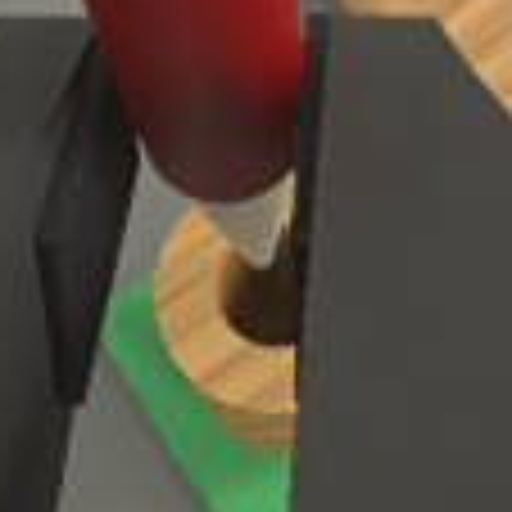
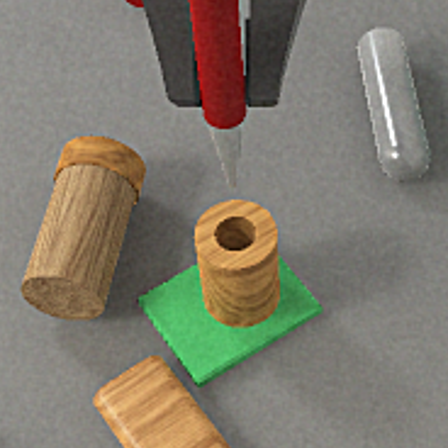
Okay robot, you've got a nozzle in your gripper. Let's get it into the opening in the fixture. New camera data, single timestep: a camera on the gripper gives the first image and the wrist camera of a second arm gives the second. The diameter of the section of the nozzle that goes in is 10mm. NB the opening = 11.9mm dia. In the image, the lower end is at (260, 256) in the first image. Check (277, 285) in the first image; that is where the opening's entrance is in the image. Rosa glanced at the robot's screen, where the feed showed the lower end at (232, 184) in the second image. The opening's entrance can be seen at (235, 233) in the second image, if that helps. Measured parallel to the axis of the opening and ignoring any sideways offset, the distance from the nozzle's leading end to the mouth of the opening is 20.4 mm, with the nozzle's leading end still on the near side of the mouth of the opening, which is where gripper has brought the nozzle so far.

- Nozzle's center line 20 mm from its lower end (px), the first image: (241, 179)
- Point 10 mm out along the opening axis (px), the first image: (270, 260)
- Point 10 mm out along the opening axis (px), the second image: (233, 213)
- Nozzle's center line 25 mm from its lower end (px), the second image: (226, 128)
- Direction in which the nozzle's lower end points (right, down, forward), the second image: [0.05, 0.59, 0.80]
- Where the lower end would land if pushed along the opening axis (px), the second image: (236, 227)
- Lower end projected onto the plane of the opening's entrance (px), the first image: (275, 308)
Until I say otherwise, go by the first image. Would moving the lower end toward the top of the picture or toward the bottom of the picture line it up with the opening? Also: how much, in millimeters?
2 mm up
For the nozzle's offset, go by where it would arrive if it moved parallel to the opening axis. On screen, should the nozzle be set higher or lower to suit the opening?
higher
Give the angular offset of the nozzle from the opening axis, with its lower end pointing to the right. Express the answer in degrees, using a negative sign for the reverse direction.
0
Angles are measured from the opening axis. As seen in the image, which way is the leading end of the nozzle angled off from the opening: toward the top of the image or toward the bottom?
bottom
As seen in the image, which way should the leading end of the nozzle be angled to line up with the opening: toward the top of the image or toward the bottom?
top
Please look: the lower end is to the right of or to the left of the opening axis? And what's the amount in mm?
0 mm
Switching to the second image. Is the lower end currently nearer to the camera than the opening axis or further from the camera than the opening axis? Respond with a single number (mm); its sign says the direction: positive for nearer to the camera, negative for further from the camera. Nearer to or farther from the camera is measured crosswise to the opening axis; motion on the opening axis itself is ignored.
-2
